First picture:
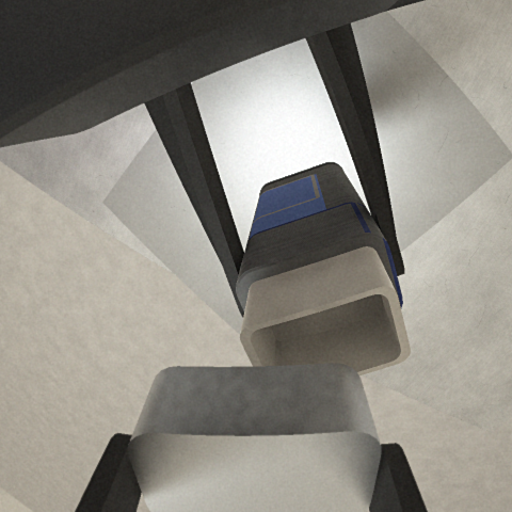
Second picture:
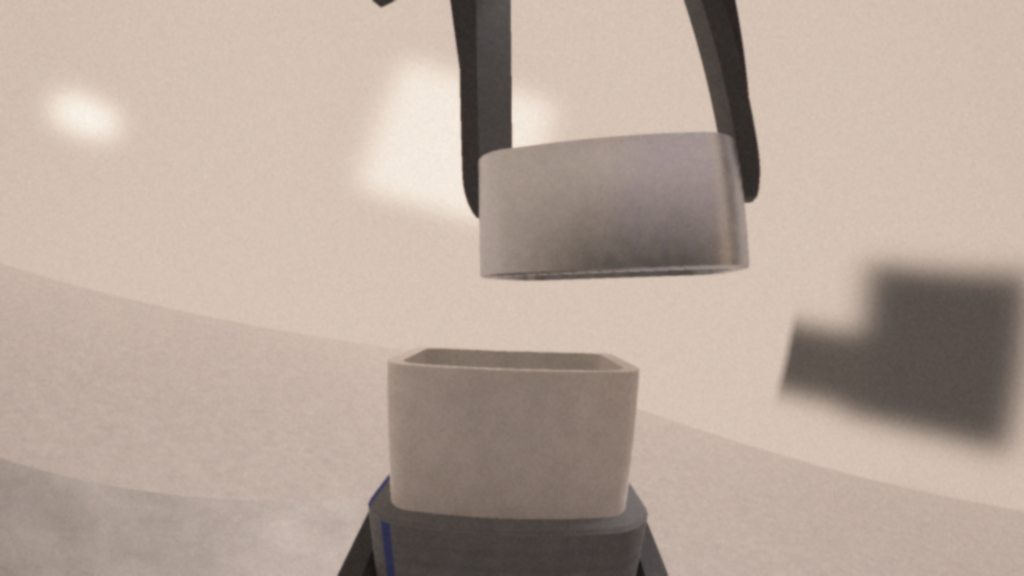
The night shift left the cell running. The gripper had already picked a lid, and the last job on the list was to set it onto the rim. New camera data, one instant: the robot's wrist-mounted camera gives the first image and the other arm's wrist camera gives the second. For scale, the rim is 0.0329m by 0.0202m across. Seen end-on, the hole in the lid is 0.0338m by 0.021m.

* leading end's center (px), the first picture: (257, 417)
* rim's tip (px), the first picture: (327, 347)
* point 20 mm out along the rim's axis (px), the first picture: (335, 415)
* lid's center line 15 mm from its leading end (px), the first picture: (255, 476)
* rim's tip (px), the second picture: (513, 358)
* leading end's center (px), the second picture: (615, 275)
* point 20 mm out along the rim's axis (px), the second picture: (518, 221)
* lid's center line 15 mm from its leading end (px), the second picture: (610, 182)
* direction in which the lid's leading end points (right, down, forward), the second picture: [0.03, 1.00, -0.02]
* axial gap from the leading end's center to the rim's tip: 12.9 mm
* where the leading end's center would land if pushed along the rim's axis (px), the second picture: (612, 357)
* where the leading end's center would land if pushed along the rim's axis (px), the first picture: (262, 376)

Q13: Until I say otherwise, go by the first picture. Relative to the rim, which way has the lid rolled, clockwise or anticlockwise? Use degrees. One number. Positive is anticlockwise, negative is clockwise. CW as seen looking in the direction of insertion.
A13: -18

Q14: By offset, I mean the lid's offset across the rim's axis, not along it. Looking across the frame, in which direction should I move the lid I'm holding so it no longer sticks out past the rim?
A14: To the right.

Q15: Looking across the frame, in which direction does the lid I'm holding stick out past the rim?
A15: To the left.

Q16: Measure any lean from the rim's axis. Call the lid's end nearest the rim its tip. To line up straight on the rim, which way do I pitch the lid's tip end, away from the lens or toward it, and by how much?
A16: Toward the lens, 3°

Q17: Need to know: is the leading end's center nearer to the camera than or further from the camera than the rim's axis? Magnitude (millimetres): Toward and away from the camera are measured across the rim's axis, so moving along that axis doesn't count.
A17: further, 7.7 mm

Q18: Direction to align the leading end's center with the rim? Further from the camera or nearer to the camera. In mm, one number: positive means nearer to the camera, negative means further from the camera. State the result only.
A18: 7.7

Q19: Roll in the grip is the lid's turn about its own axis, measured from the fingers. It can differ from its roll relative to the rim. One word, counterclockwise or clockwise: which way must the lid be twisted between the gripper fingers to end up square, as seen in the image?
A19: clockwise

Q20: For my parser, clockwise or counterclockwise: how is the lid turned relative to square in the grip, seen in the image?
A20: counterclockwise

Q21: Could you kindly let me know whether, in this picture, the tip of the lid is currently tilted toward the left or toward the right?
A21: The tip is tilted toward the left.
